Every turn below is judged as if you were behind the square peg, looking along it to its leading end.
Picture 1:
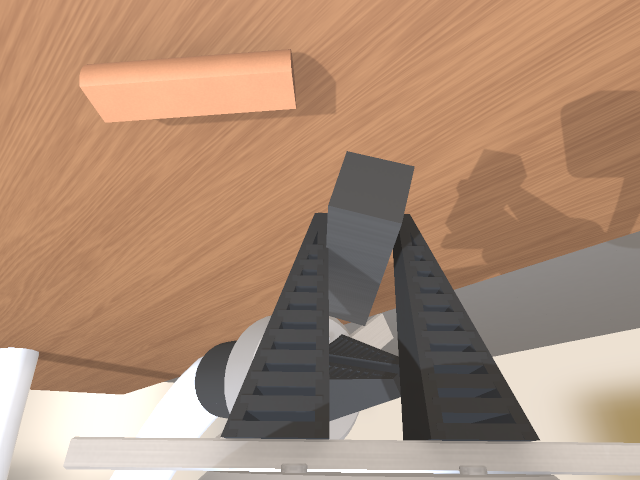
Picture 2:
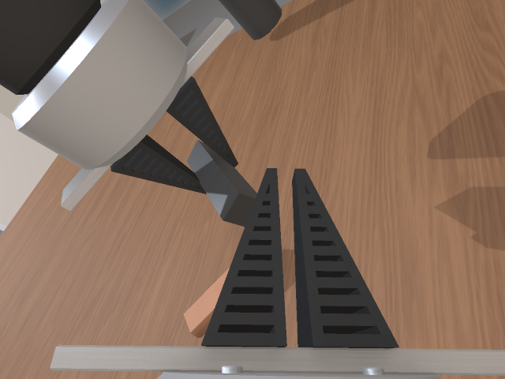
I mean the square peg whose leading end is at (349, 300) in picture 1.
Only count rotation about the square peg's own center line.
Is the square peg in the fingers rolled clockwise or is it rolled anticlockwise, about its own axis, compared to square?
Clockwise
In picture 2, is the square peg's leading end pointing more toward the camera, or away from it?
Toward
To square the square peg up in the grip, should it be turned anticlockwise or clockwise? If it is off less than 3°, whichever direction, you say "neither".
Anticlockwise
